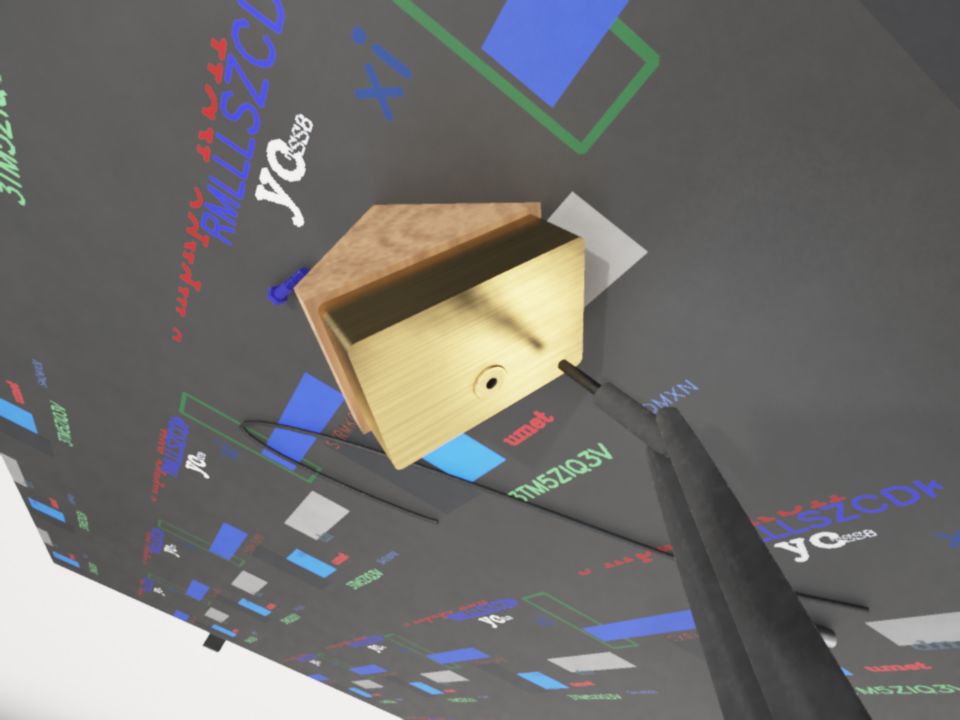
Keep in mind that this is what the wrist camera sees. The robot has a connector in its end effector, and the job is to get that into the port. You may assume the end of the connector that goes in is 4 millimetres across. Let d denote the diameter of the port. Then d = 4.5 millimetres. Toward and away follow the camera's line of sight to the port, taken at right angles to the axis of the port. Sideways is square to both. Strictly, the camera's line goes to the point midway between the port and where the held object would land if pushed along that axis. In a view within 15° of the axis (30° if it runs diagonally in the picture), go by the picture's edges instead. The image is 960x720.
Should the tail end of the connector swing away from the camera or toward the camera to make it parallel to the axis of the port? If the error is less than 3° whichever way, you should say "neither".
toward
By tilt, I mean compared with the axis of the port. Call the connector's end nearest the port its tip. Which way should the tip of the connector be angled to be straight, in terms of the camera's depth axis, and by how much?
Away from the camera, 4.3°
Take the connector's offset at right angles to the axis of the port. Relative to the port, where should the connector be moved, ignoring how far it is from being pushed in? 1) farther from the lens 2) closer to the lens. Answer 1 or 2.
2
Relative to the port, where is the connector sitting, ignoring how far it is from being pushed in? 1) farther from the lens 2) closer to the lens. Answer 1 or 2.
1
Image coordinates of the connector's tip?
(560, 363)
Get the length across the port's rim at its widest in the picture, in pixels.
14
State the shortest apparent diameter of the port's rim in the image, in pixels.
9
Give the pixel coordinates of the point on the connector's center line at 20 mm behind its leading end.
(607, 397)
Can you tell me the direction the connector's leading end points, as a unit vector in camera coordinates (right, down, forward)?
[-0.60, -0.51, 0.62]
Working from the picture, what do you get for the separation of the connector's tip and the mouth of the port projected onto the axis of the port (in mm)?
4.1
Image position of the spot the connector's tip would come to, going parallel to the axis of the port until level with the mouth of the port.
(552, 356)
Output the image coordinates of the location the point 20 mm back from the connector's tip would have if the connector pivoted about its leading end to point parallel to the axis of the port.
(604, 396)
